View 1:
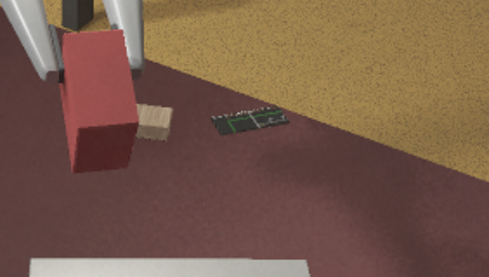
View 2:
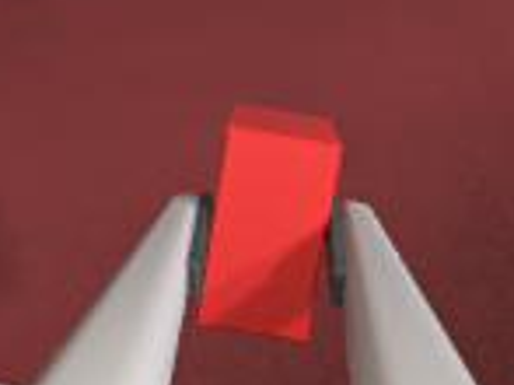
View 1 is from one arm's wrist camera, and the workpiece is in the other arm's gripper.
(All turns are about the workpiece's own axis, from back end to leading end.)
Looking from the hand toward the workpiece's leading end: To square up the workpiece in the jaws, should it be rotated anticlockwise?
yes
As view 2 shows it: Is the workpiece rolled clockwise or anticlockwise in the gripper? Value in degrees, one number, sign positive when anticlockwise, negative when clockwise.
-6.8
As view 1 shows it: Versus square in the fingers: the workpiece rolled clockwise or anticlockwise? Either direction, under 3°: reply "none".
anticlockwise
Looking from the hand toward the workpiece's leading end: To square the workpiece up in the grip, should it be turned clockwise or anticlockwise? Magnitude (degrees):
anticlockwise, 6.8°
